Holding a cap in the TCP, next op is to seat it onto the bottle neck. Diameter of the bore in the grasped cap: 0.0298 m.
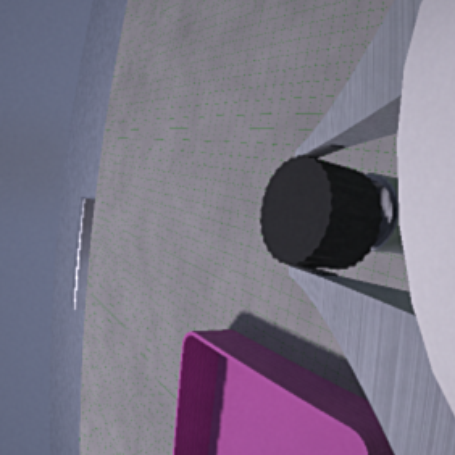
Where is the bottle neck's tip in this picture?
(367, 211)
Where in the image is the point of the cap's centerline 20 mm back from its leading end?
(299, 210)
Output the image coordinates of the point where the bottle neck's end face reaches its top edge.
(371, 174)
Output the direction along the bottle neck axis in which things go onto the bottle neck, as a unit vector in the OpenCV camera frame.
[0.80, 0.05, 0.59]
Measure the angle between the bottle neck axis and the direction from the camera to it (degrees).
42°
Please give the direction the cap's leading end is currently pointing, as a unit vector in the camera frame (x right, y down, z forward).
[0.80, 0.10, 0.59]
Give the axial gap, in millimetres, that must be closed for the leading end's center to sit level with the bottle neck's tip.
12.5 mm
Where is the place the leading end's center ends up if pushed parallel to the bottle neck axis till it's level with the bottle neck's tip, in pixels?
(367, 221)
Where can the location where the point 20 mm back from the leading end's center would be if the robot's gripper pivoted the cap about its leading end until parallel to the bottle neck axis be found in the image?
(298, 214)
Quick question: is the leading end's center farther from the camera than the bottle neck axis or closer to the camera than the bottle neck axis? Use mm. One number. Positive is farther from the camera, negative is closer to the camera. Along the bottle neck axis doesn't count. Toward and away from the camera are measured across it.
-0.9
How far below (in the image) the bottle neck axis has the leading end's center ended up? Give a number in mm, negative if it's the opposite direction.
+3.5
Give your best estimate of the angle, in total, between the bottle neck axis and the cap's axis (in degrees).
3°
